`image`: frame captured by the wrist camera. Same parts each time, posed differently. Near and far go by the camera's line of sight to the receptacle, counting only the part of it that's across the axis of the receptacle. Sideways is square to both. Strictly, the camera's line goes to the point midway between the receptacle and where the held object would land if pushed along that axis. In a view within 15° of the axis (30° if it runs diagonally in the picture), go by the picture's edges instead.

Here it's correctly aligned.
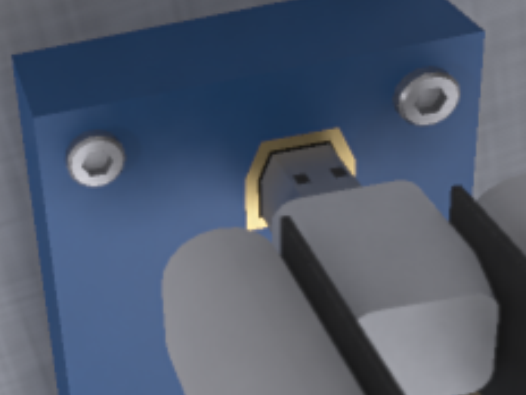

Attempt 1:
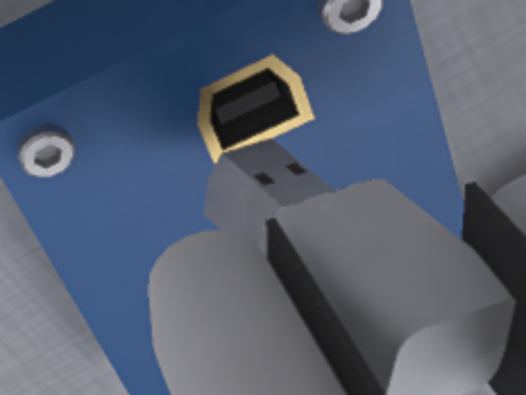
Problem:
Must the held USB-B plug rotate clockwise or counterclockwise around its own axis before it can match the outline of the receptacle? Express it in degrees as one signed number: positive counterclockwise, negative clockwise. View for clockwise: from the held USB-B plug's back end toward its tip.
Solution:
24
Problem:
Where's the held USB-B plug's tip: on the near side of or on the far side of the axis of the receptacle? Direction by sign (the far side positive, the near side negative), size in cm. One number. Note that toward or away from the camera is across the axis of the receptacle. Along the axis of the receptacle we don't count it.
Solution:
0.09
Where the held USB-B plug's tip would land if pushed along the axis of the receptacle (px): (217, 133)
